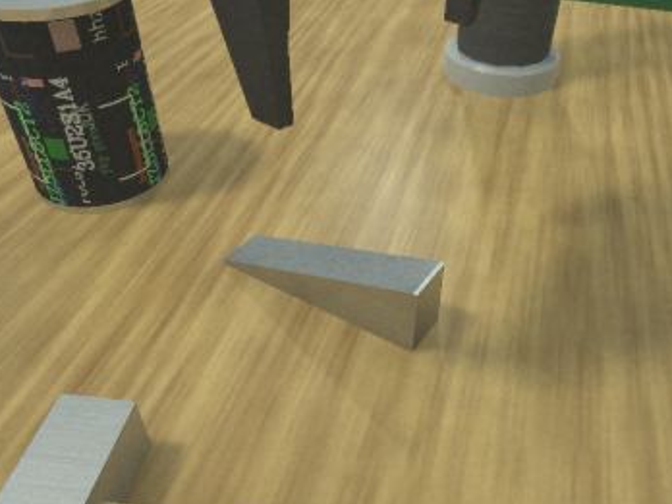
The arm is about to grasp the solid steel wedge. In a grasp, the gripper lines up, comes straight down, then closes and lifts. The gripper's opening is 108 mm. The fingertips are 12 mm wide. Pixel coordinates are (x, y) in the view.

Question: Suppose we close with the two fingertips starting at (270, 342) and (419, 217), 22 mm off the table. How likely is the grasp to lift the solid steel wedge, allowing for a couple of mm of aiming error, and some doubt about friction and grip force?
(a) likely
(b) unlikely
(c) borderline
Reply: a
